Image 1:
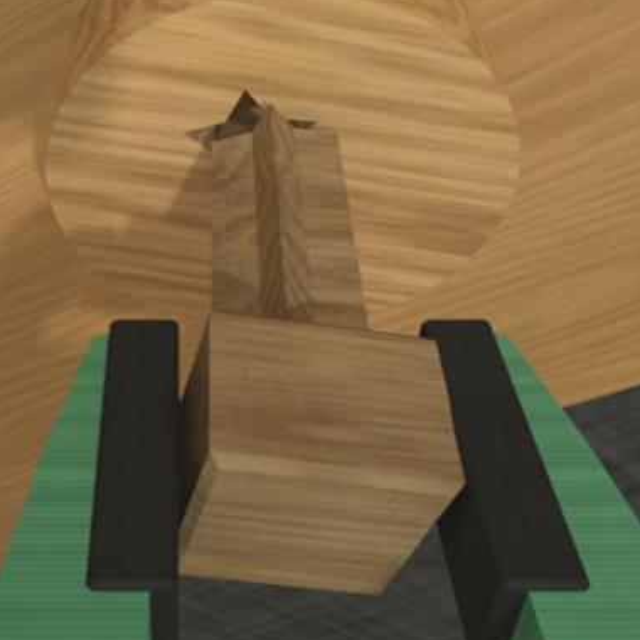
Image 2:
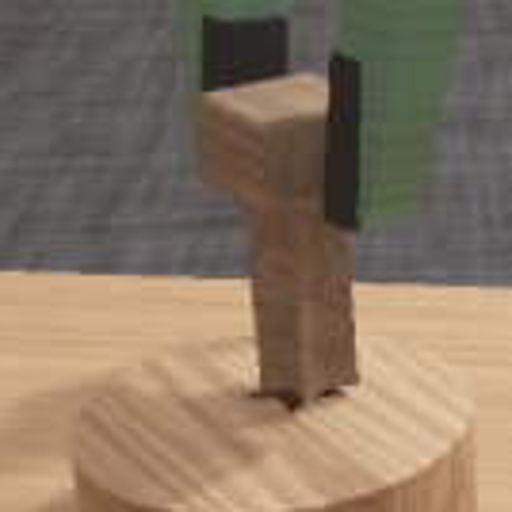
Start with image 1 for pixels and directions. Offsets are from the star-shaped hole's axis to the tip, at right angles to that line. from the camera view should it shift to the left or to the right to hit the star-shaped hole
to the left
